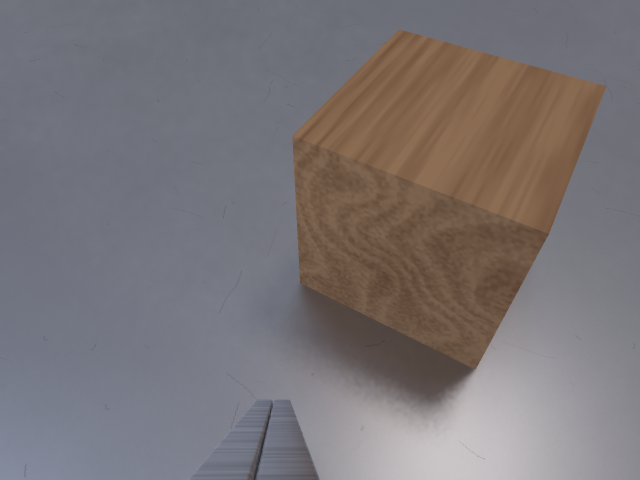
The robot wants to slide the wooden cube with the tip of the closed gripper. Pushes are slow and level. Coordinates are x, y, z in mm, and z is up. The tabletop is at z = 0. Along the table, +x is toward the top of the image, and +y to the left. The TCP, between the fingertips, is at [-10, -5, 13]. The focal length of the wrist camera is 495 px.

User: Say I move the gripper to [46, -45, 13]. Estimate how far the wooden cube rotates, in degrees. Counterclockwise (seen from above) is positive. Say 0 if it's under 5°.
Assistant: 0

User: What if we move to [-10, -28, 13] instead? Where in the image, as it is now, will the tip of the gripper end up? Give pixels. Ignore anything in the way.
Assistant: [376, 433]

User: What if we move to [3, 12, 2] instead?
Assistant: [214, 396]
